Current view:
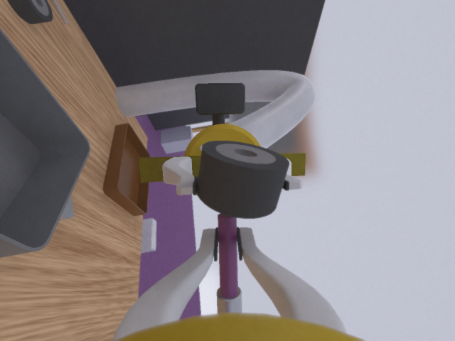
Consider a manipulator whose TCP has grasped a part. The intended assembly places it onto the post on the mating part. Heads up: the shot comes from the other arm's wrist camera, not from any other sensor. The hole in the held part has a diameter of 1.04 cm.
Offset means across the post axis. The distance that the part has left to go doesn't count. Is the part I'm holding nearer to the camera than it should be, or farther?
It's nearer than it should be.
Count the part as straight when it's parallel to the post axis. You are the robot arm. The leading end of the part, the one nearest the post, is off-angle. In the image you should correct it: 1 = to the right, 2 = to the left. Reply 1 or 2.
1
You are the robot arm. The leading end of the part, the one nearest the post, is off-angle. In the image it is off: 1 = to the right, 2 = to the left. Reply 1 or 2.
2
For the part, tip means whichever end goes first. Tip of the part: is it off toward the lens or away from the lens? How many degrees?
Away from the lens, 15°
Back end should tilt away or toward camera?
away
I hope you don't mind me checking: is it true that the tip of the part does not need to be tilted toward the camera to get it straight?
No
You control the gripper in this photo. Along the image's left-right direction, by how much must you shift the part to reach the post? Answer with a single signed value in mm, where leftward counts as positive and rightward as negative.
+4.9 mm
